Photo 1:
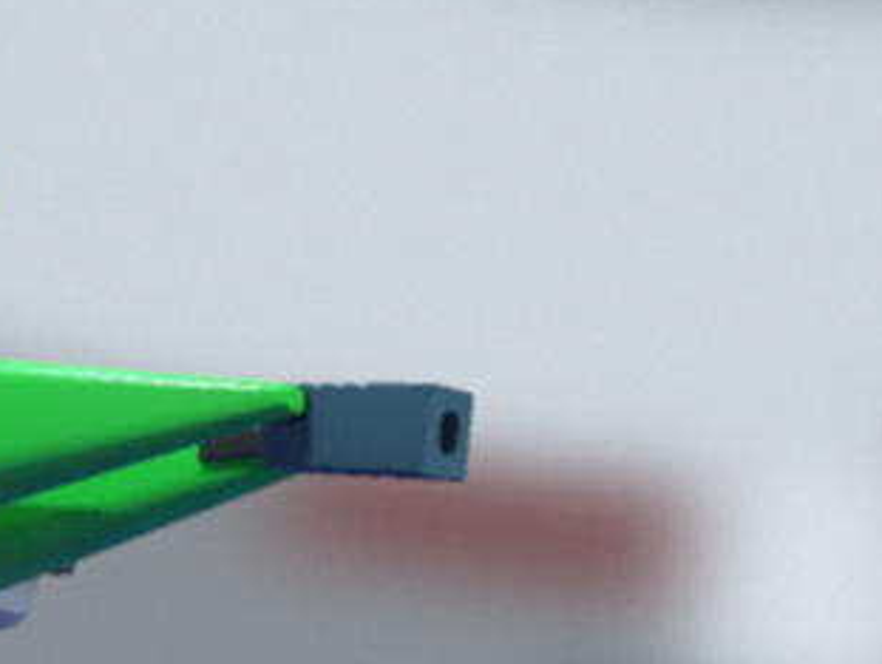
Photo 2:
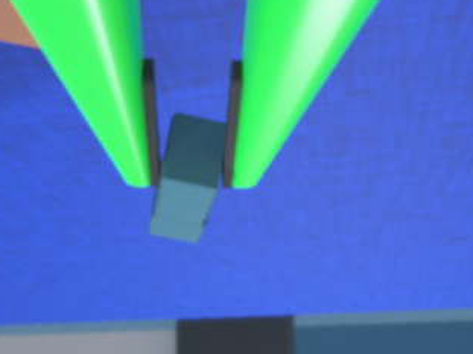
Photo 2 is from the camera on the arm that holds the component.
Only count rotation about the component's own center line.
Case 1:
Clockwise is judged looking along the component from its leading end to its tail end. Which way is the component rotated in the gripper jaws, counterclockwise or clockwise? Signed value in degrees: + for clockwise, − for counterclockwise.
-9
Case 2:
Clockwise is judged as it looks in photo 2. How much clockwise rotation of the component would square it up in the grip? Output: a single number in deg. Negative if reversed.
-9
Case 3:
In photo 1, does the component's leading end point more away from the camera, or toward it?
Toward
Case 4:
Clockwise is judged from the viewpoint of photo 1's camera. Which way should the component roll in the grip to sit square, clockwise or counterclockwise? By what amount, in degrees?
9° clockwise
